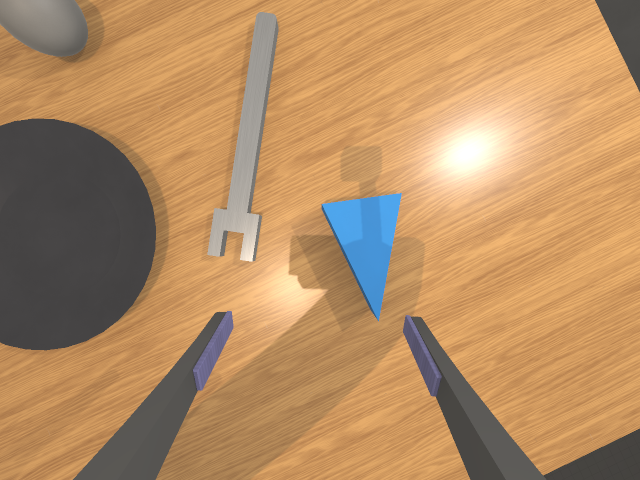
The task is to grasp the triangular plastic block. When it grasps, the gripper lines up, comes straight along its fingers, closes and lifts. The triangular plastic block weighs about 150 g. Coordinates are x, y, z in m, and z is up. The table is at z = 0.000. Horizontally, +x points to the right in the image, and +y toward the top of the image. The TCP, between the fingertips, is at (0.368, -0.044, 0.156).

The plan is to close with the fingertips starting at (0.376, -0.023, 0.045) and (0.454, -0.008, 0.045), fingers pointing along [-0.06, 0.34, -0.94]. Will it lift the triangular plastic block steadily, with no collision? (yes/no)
no
